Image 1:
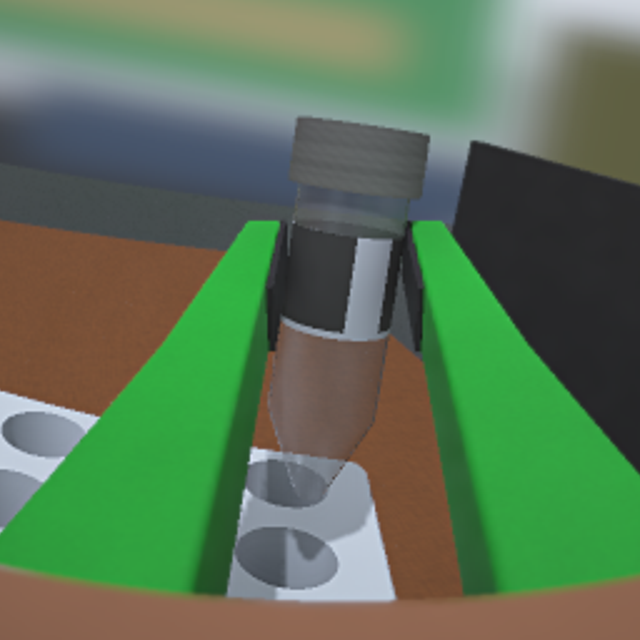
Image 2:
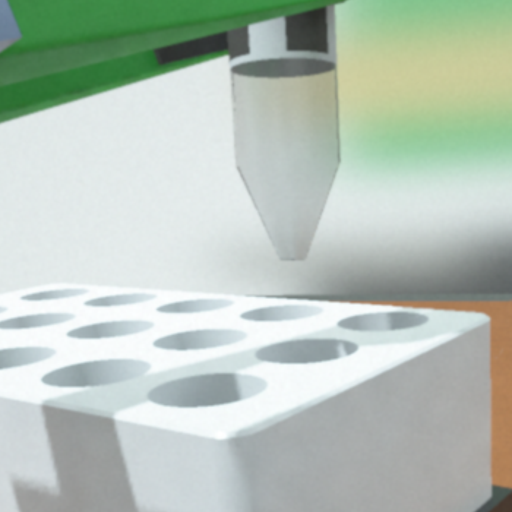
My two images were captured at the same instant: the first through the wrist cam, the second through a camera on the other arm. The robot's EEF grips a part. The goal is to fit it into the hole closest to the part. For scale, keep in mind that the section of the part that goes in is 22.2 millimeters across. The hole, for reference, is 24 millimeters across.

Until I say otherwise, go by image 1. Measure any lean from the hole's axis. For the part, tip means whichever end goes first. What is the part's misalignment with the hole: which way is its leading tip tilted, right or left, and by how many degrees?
Right, 3 degrees
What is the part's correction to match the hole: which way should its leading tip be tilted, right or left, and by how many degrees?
Left, 3 degrees
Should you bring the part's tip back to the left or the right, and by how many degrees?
The left, 3°
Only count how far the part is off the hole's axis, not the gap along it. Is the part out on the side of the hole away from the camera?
No
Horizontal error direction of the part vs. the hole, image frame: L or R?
R
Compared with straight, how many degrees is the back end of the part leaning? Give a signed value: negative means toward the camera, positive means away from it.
+5°
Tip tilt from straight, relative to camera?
5° toward the camera.
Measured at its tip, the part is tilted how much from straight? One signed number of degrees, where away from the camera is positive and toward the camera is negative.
-5°
